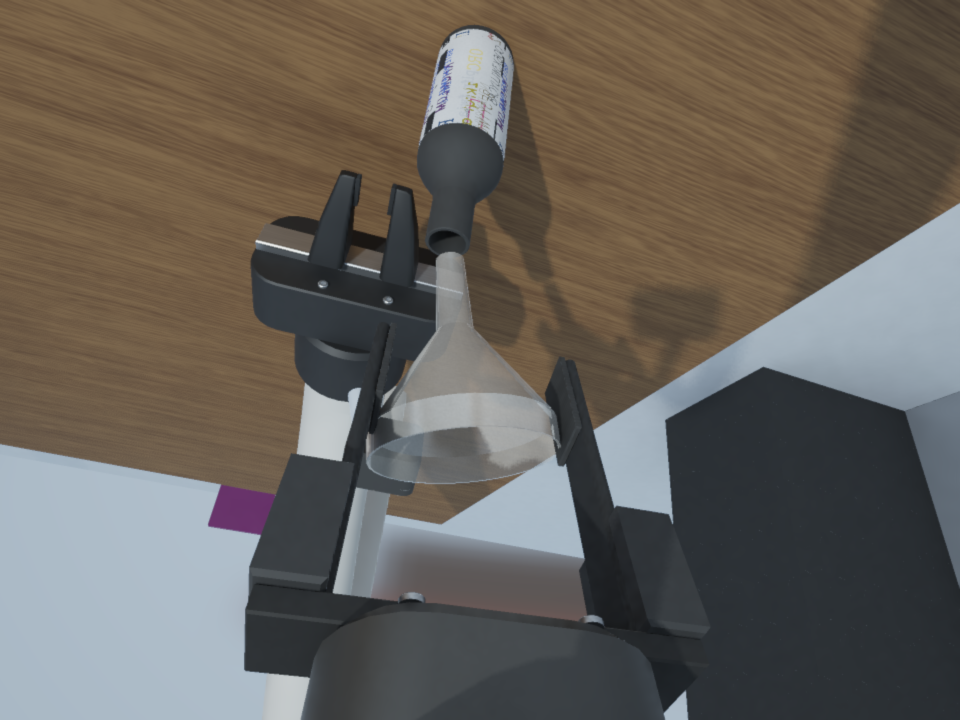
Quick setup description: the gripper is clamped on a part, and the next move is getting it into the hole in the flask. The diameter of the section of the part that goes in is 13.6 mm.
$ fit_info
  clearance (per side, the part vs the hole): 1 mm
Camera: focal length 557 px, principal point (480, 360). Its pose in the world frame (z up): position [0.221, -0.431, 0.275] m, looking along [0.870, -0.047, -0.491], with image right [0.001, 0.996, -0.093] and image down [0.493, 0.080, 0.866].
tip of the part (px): (450, 260)
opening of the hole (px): (447, 243)
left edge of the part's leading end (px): (436, 260)
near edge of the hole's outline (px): (449, 230)
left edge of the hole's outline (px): (428, 240)
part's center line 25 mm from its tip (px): (454, 315)
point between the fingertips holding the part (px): (474, 359)
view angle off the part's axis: 54°
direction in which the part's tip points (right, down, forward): [-0.08, -0.89, 0.44]
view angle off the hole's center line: 49°

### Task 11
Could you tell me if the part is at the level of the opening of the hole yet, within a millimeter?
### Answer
no
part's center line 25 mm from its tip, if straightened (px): (441, 313)

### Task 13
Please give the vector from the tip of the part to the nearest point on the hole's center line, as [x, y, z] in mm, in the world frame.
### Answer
[4.2, -2.8, 0.0]

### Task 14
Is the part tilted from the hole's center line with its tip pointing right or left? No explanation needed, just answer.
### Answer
left

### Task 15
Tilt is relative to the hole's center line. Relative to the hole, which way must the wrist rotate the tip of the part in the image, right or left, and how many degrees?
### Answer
Right, 11 degrees

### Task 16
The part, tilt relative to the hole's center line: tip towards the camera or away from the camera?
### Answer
towards

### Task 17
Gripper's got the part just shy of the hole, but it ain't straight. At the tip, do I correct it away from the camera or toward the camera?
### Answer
Away

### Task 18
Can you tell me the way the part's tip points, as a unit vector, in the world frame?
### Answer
[-0.06, -0.18, -0.98]

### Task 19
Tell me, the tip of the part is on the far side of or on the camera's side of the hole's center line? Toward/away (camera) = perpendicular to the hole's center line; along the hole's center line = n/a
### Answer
camera's side

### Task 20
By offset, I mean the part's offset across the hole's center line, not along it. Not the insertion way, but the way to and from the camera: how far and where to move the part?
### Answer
4.6 mm farther from the camera
